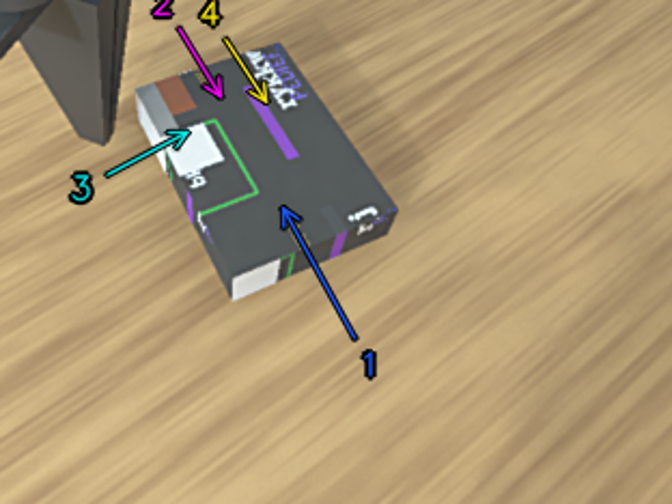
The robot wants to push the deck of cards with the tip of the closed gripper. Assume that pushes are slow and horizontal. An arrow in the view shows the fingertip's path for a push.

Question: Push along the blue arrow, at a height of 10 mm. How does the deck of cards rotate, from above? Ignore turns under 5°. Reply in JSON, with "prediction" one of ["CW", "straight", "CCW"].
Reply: {"prediction": "straight"}
